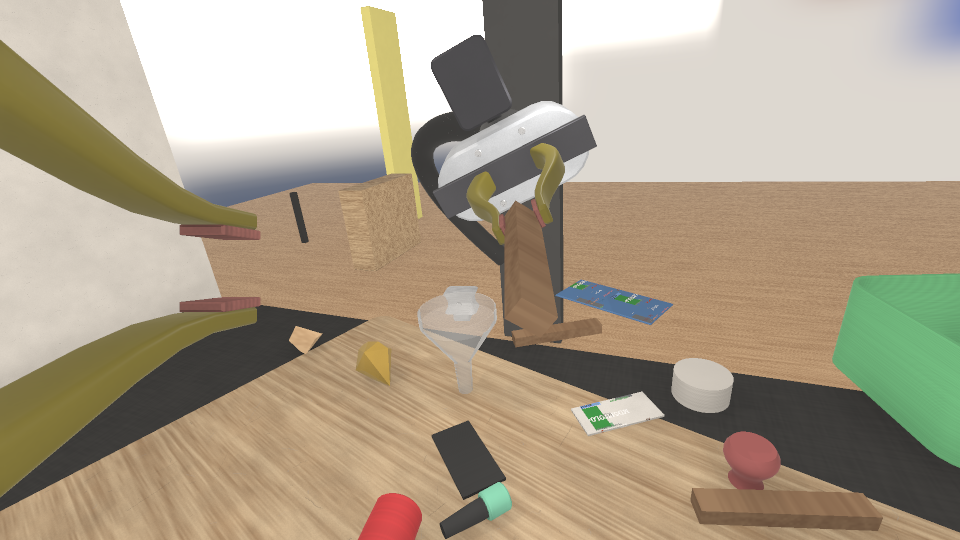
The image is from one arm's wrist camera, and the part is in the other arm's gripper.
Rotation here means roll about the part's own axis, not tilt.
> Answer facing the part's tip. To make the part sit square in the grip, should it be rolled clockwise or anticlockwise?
clockwise
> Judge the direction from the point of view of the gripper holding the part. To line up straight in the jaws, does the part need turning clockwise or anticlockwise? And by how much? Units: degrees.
anticlockwise, 31°
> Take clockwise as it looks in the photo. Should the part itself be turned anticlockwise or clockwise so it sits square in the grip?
clockwise
